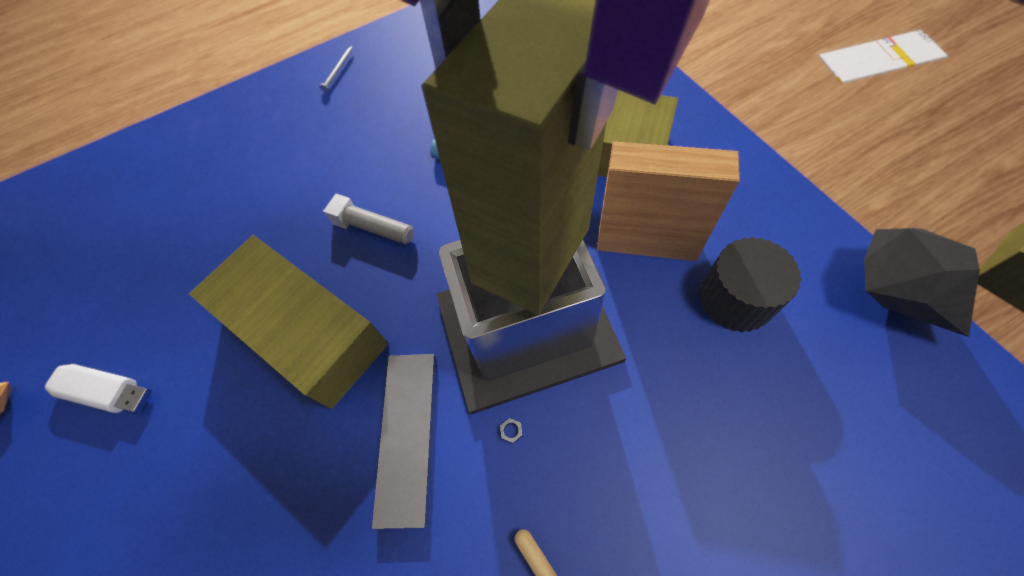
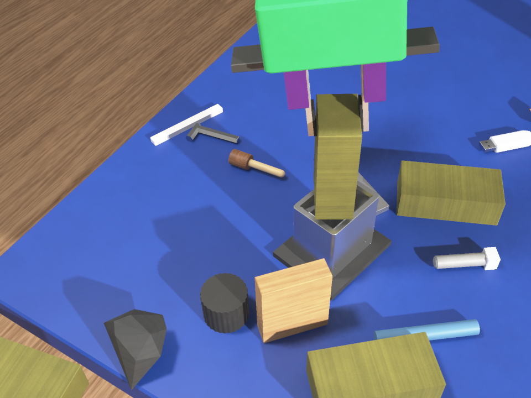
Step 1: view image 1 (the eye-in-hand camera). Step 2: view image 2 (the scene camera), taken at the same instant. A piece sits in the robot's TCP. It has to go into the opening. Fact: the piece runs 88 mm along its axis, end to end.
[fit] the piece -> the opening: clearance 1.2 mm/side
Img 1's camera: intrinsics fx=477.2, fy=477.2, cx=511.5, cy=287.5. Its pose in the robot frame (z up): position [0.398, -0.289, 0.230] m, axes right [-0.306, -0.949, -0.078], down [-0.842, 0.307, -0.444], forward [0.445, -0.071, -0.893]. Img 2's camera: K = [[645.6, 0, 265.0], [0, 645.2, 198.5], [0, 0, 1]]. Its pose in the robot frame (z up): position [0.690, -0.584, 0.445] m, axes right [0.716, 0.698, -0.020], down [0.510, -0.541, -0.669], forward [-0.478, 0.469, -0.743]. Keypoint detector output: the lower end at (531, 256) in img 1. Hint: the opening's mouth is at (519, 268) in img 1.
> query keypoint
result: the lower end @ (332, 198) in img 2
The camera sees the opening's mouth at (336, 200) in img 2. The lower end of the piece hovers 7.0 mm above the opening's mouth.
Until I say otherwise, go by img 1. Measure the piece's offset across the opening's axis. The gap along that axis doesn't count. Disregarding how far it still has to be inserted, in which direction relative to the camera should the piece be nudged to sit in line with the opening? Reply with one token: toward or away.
toward

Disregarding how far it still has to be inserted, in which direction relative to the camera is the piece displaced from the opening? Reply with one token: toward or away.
away

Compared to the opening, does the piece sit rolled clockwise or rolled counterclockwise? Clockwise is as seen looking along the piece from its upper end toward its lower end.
counterclockwise

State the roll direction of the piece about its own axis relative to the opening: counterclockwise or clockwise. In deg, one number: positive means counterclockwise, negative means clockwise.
+43

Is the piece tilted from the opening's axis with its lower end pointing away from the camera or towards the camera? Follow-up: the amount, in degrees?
towards, 1°

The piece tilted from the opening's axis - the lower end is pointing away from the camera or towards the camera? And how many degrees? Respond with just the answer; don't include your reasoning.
towards, 1°

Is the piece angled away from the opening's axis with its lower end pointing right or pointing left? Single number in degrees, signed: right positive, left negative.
-2

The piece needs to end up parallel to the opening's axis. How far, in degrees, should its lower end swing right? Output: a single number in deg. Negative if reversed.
+2

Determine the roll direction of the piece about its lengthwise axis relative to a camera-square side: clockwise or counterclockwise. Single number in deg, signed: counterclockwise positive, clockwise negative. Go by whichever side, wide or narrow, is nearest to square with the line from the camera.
-29

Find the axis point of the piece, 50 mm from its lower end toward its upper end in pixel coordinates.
(529, 165)

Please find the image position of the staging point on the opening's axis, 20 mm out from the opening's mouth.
(515, 242)

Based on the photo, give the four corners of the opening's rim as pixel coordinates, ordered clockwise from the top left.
(455, 254), (558, 221), (586, 284), (476, 320)

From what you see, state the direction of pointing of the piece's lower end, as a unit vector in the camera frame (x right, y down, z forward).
[0.05, 0.47, 0.88]

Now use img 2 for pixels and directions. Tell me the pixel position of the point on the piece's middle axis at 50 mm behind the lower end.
(335, 153)

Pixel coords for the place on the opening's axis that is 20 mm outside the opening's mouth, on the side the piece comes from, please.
(338, 183)

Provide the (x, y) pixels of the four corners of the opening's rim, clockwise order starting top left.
(303, 206), (339, 176), (369, 195), (333, 227)

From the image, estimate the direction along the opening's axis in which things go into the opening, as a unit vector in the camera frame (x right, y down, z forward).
[0.02, 0.67, 0.74]

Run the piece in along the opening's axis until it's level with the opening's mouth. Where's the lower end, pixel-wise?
(332, 204)

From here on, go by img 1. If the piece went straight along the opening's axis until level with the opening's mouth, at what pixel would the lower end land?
(532, 265)

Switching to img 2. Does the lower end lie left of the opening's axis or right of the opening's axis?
left

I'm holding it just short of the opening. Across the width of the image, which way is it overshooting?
To the left.
